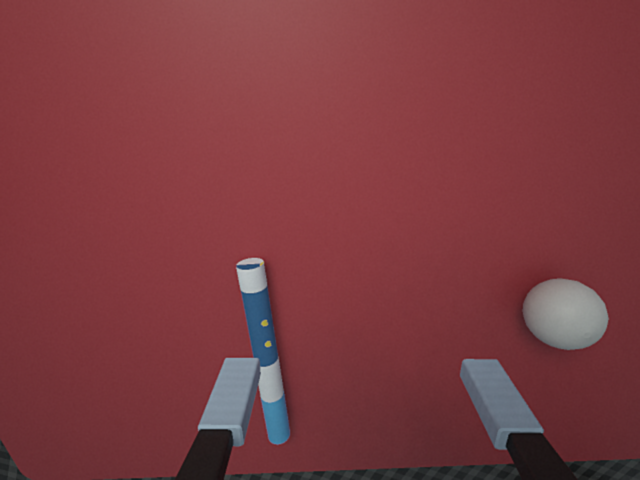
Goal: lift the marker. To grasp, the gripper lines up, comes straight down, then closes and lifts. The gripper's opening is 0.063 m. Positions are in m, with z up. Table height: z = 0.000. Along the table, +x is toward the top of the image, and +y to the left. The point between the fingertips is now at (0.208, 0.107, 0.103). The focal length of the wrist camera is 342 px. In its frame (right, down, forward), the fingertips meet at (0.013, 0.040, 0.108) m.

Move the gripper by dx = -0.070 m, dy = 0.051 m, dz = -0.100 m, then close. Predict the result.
It's held firmly, and lifts cleanly.
